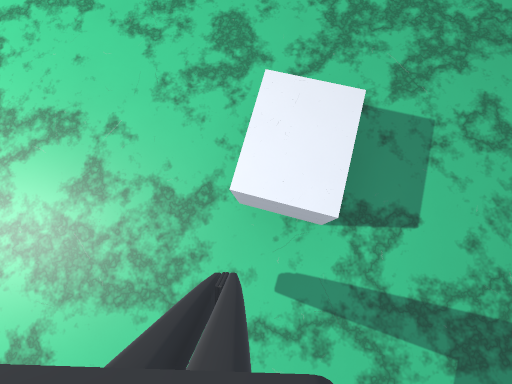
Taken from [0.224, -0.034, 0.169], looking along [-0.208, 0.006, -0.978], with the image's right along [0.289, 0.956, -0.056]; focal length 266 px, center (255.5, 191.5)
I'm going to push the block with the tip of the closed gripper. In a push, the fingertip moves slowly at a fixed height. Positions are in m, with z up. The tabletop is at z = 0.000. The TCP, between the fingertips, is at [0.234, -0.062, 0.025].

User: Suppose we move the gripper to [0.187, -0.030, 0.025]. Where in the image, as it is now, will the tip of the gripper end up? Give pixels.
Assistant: [257, 179]

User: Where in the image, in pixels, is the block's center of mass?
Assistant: [295, 153]

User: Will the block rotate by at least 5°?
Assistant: Yes.

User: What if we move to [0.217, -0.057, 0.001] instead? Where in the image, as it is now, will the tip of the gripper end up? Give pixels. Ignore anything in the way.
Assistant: [232, 247]

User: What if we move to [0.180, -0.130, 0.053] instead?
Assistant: [40, 216]

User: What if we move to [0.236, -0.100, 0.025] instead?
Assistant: [154, 307]

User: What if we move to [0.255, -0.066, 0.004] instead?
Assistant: [234, 314]

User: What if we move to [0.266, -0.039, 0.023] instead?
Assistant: [286, 332]
